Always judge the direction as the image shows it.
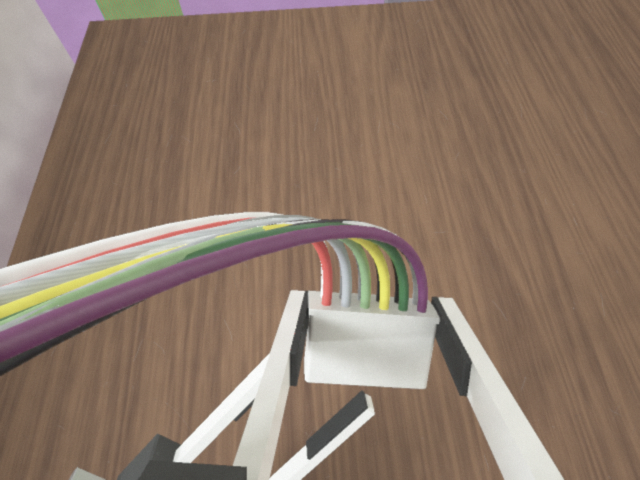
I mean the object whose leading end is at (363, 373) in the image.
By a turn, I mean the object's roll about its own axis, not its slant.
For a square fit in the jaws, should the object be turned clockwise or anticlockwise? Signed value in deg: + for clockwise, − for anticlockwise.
6.2

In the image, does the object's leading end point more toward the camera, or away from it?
Away
